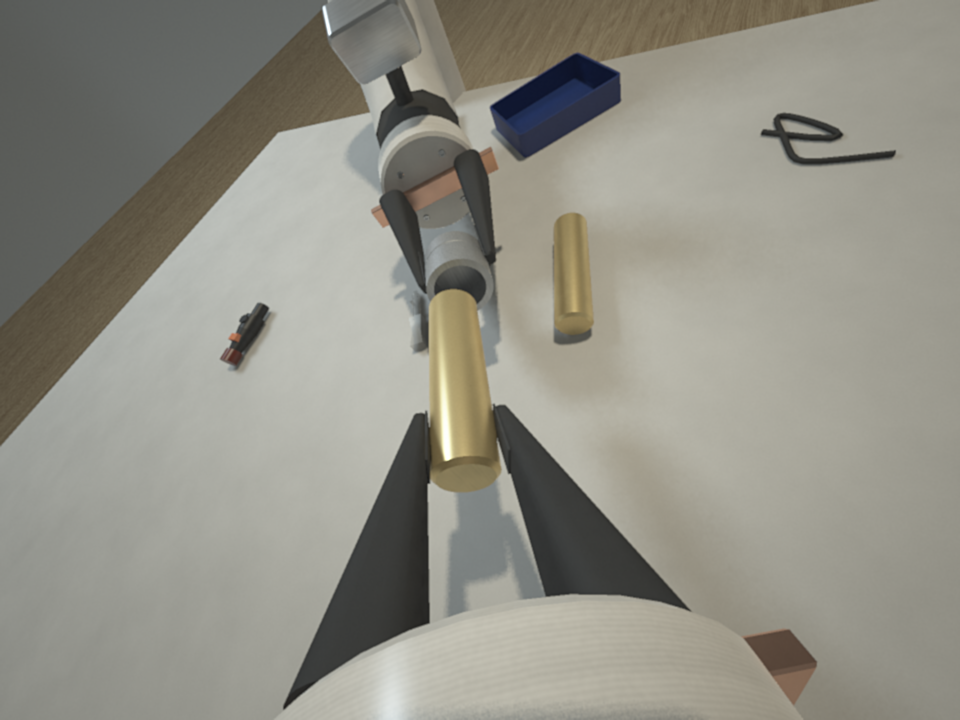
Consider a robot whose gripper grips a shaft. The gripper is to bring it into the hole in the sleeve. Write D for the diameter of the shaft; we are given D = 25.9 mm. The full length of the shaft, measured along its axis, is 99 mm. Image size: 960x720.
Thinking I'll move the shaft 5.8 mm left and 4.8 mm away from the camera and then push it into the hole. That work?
No. That move goes the wrong way. Swing the shaft's rear end 2° right, pivoting on its tip. Shift the shaft 5.8 mm right and 4.8 mm away from the camera. Then push it straight in.
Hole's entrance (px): (460, 289)
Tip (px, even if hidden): (452, 307)
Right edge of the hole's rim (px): (486, 285)
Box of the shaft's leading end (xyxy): [432, 290, 472, 322]
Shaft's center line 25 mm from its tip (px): (455, 338)
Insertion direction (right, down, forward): [-0.14, -0.70, 0.70]
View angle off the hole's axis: 34°
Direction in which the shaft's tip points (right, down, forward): [-0.10, -0.72, 0.69]
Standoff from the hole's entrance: 23.0 mm
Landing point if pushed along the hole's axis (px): (449, 283)
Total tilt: 3°
